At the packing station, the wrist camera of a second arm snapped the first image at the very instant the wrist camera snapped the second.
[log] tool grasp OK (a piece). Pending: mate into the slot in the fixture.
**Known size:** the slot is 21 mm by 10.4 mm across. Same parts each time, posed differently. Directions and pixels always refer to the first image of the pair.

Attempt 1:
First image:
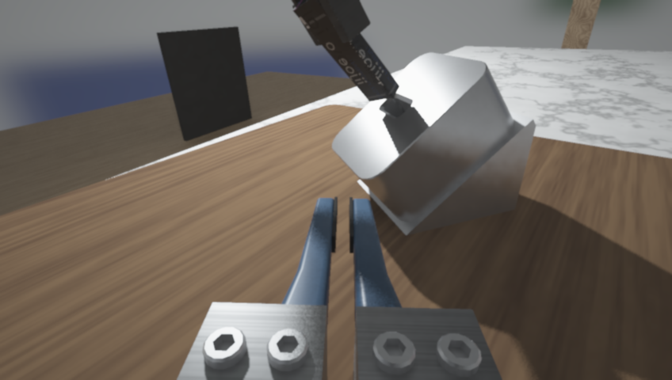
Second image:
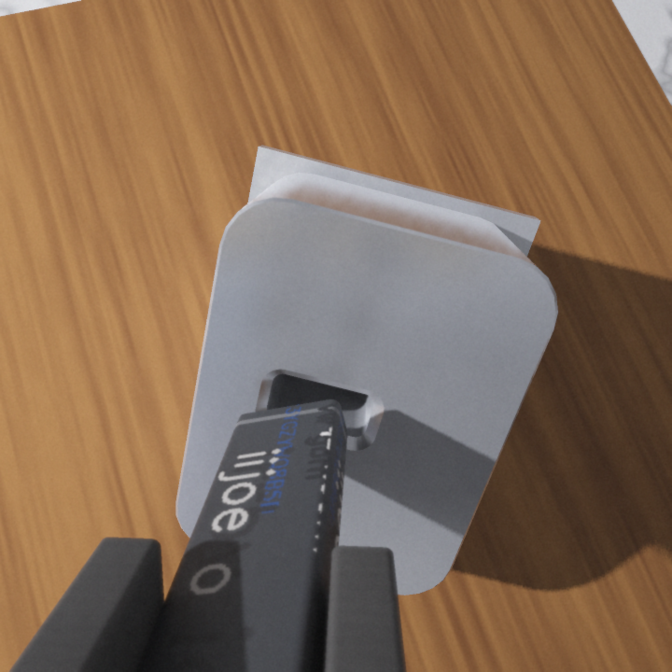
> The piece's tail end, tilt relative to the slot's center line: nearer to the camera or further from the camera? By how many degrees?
nearer, 1°

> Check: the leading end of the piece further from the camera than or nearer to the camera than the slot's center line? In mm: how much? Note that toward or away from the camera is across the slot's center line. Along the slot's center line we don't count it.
further, 4.1 mm
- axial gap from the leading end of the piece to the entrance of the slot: 7.5 mm

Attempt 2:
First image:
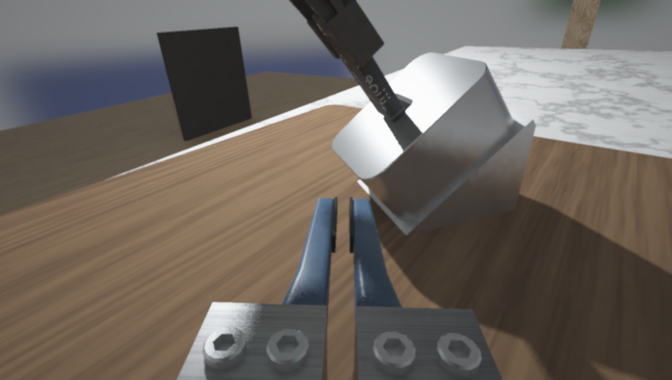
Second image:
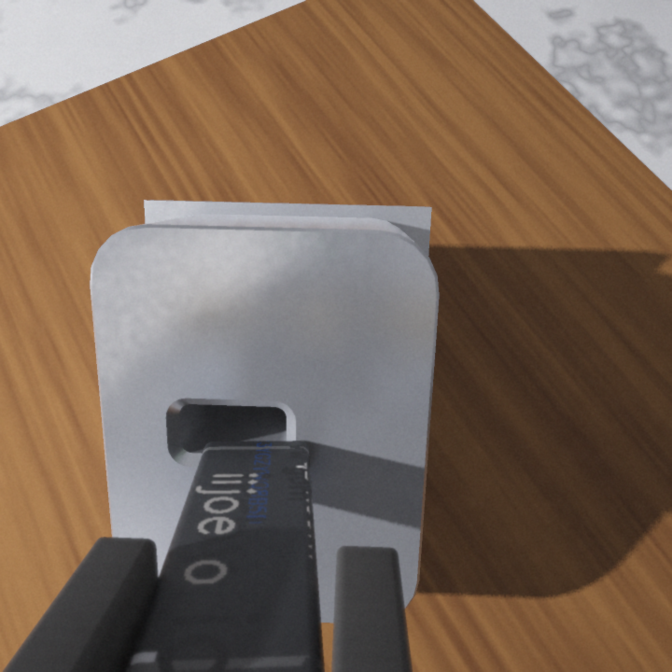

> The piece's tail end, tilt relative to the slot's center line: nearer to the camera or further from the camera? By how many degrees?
nearer, 5°

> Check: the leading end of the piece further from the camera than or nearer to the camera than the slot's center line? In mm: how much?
nearer, 6.2 mm
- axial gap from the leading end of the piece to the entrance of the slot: 1.5 mm

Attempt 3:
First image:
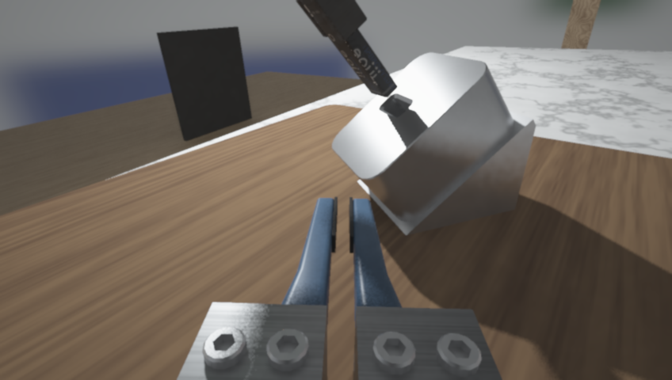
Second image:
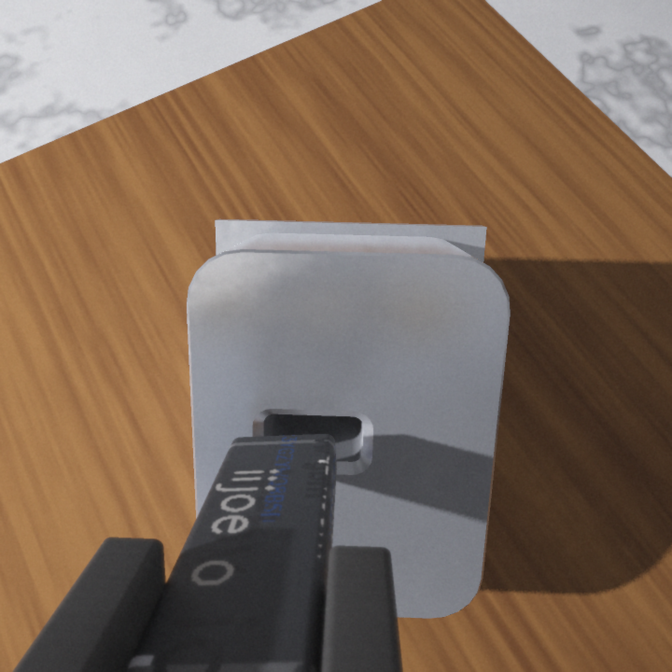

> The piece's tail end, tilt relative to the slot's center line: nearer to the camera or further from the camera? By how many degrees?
0°

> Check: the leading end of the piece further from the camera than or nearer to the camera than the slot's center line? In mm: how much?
further, 4.9 mm
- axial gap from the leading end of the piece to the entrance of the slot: 9.2 mm

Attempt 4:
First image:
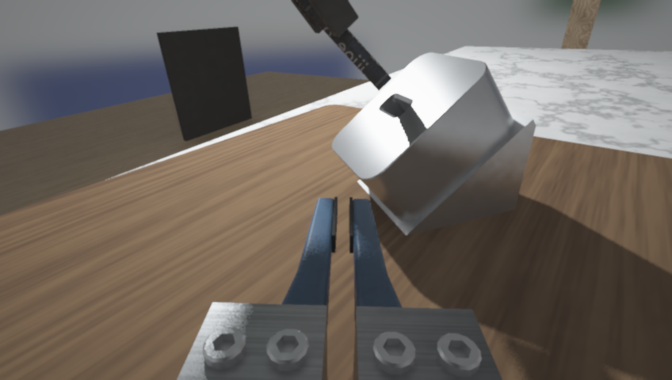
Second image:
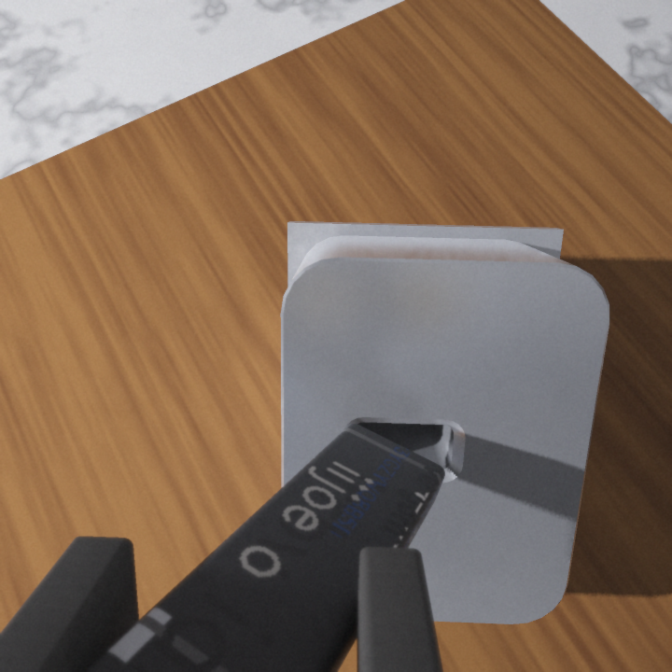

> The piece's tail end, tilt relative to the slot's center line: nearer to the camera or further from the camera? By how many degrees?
further, 23°

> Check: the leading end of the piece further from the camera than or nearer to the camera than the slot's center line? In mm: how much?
further, 4.2 mm
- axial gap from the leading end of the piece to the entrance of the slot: 11.8 mm
